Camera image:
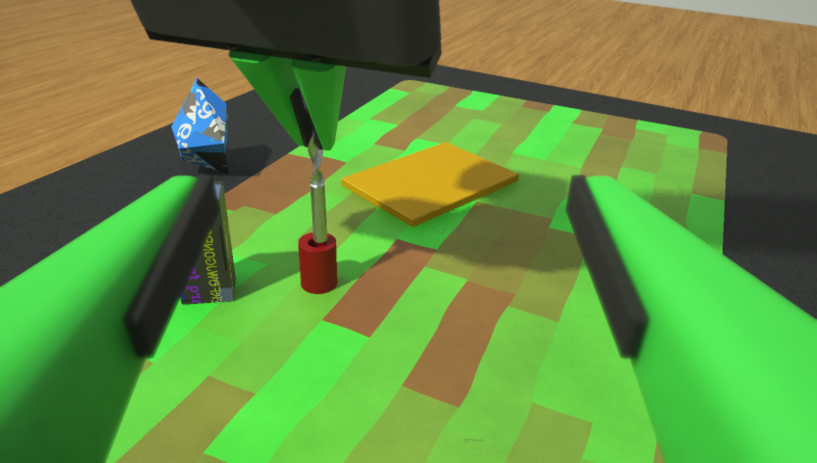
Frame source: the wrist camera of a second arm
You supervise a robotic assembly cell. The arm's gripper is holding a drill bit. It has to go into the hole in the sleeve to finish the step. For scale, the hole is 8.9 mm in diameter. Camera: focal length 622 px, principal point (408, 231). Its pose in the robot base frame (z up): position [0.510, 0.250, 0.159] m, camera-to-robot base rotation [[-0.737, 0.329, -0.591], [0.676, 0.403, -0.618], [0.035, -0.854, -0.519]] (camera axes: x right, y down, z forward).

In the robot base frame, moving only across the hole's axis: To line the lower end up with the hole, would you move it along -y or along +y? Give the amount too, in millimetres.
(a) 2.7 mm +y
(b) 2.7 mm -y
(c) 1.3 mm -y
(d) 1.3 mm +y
b

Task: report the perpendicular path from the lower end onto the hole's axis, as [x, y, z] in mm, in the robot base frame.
[0.0, -2.7, 0.0]

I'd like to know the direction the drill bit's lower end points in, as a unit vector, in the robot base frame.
[-0.01, 0.00, -1.00]

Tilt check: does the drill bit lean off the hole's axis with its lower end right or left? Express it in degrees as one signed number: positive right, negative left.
0

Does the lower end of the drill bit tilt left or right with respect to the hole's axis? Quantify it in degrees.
0°

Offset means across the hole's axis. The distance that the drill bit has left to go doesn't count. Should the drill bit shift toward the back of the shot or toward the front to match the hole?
Toward the back

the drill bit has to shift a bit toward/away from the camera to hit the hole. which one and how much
away, 2.3 mm
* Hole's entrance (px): (317, 241)
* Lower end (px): (320, 240)
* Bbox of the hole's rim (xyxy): [308, 237, 326, 246]
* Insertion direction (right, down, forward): [-0.03, 0.85, 0.52]
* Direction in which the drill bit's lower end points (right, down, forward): [-0.03, 0.85, 0.53]
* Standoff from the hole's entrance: 2.3 mm
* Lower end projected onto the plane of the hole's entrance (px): (320, 244)
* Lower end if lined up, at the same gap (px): (317, 237)
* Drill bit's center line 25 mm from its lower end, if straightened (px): (318, 194)
